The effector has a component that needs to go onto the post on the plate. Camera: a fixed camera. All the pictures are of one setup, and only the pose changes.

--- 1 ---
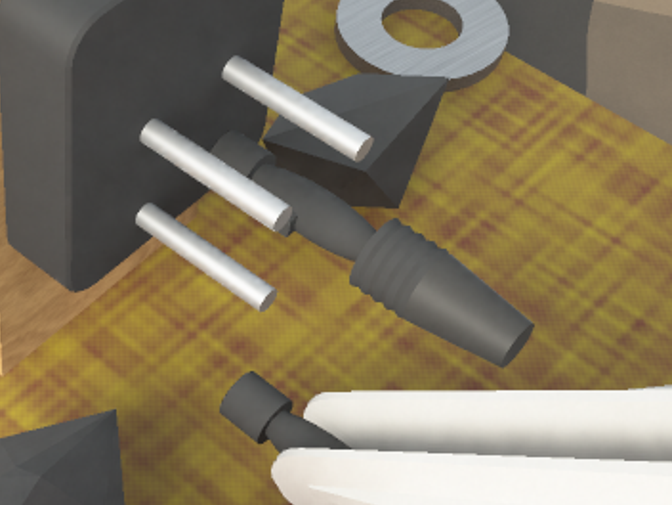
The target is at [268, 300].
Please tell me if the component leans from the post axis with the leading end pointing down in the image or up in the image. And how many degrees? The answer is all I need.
up, 1°
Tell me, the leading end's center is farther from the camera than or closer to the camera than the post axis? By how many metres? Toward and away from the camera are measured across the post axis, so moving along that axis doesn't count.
farther, 0.0150 m
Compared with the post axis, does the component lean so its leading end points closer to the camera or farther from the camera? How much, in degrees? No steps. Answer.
closer, 1°
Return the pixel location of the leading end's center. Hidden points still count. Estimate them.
[236, 392]

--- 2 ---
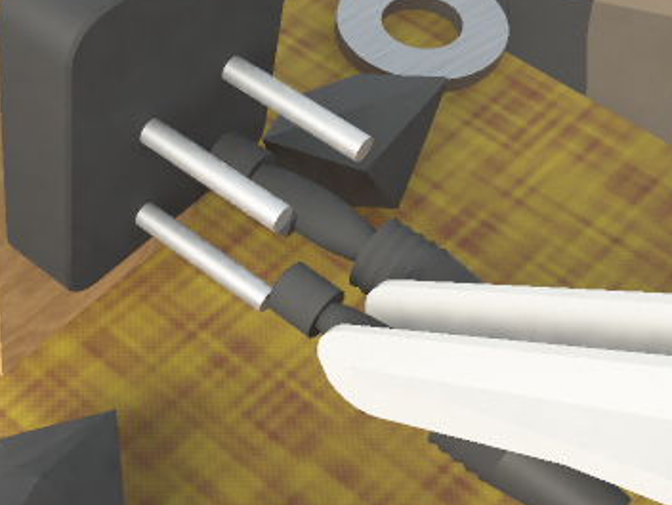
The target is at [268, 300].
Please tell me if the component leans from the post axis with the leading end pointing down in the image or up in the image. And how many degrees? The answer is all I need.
up, 1°
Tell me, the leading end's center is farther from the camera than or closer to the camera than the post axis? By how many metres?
farther, 0.0012 m
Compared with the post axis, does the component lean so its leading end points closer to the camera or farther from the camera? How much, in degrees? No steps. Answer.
closer, 2°
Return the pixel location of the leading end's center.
[284, 284]

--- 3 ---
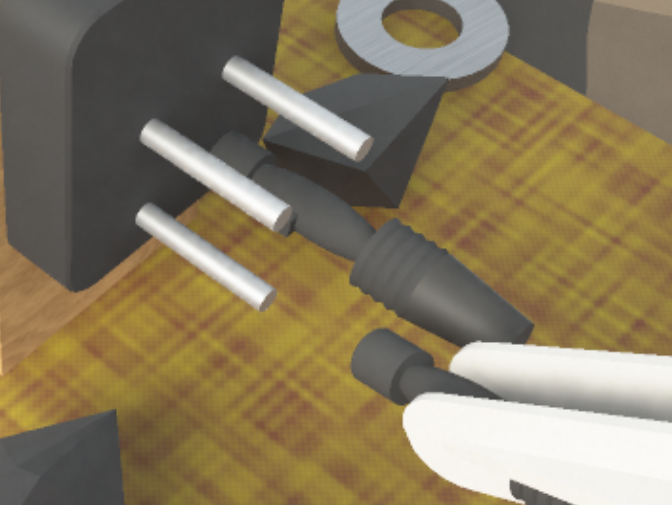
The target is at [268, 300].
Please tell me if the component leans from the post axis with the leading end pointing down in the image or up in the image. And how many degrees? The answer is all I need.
down, 3°
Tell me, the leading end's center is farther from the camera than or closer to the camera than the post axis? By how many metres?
closer, 0.0009 m
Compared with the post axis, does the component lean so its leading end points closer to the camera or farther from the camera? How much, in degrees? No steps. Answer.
farther, 20°
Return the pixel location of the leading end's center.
[371, 353]

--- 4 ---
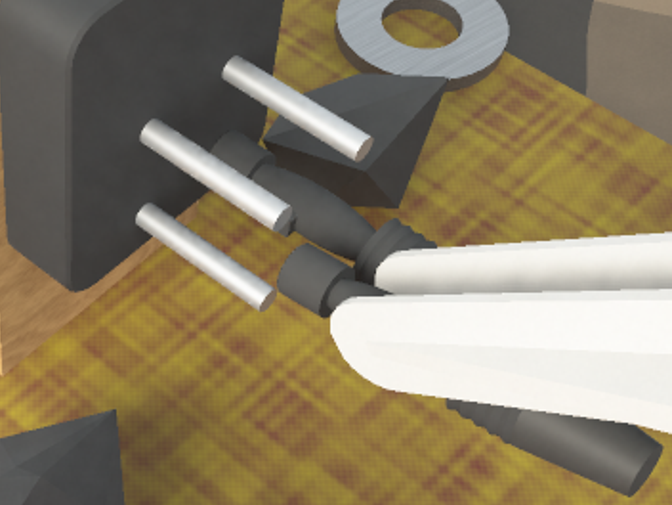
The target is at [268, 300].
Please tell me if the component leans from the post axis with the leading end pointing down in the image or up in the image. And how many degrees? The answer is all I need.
down, 4°
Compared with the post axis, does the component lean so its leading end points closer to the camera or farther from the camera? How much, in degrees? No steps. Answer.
farther, 5°
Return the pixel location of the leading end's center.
[294, 267]

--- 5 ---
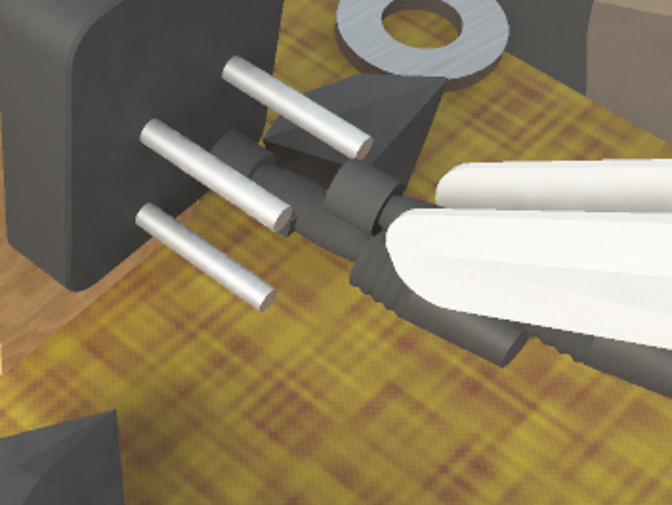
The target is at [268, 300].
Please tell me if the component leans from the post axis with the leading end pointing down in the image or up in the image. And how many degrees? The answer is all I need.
down, 5°
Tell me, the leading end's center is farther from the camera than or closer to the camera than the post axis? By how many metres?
closer, 0.0114 m
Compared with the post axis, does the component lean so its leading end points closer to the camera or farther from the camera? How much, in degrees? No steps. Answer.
closer, 4°
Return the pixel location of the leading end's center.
[339, 183]

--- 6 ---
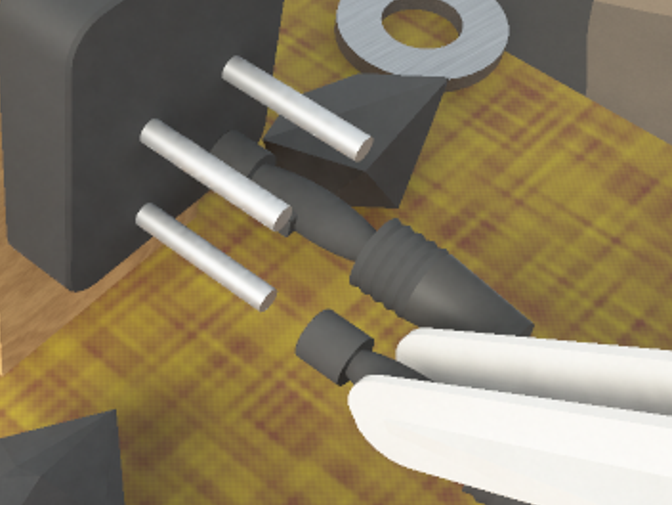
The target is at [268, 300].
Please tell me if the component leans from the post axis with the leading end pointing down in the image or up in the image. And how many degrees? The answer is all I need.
0°
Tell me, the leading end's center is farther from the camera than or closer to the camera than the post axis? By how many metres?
0.0000 m
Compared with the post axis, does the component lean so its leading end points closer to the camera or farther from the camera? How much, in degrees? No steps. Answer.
0°
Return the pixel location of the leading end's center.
[312, 331]
